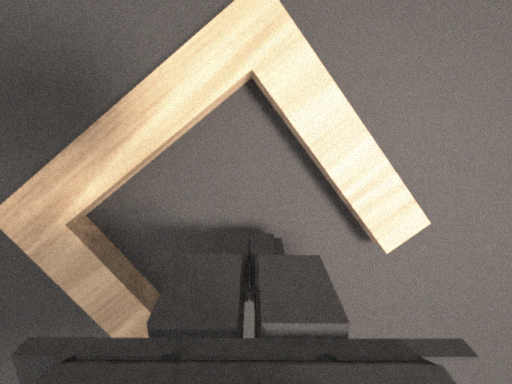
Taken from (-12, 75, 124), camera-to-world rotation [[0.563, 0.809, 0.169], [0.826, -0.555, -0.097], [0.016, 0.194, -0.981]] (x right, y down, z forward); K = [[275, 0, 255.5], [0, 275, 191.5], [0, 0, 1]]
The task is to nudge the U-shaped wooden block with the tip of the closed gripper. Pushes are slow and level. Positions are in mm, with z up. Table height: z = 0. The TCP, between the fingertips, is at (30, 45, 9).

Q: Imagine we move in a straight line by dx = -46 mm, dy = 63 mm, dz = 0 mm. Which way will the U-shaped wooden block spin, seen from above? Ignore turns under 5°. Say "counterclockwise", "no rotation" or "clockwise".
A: counterclockwise

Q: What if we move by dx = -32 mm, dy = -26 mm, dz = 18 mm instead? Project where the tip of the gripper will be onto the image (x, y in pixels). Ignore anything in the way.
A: (143, 245)

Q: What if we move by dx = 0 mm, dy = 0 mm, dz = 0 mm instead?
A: (249, 254)
